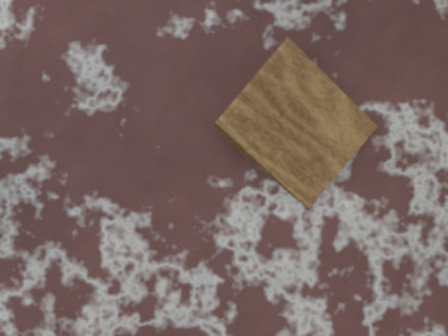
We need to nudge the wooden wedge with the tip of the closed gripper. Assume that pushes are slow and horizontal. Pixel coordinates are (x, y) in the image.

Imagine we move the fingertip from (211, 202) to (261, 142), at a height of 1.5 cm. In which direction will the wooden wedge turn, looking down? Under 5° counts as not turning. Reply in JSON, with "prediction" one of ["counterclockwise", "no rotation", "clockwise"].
{"prediction": "no rotation"}
